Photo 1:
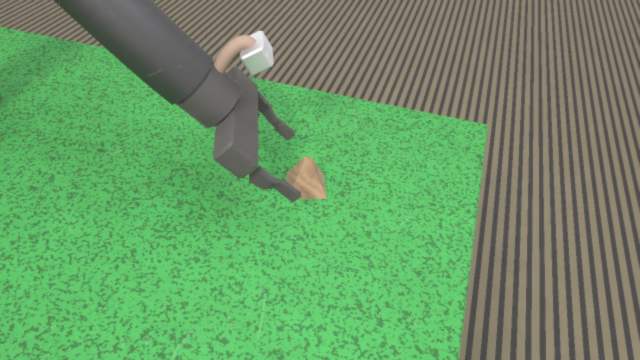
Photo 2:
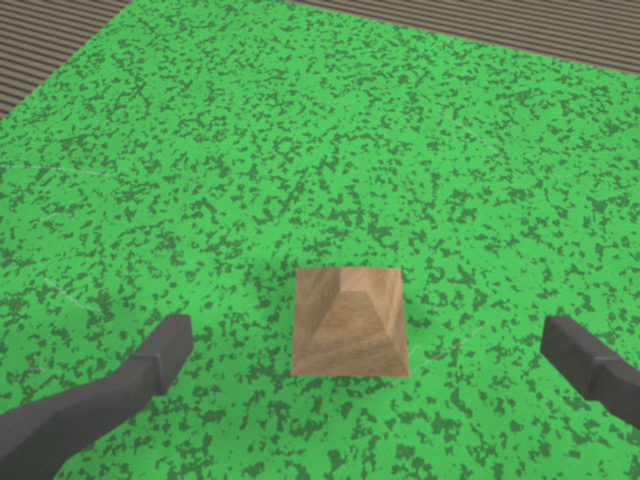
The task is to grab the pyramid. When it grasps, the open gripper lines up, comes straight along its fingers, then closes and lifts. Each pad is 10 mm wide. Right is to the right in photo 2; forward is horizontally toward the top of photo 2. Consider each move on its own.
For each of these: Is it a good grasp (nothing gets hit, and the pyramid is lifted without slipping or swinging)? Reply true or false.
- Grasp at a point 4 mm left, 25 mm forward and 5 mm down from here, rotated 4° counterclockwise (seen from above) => true
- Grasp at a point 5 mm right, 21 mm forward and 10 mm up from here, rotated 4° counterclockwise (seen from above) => false
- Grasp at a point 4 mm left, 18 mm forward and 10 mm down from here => true
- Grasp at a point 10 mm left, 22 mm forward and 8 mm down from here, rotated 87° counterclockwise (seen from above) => true
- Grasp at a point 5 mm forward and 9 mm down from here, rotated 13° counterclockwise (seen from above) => false
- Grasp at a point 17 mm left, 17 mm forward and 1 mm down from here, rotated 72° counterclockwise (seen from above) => false
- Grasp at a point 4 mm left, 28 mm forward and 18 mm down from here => true
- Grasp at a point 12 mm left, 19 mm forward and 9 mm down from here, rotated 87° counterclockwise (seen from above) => true
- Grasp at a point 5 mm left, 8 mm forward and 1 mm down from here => false
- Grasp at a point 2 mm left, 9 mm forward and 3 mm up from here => false
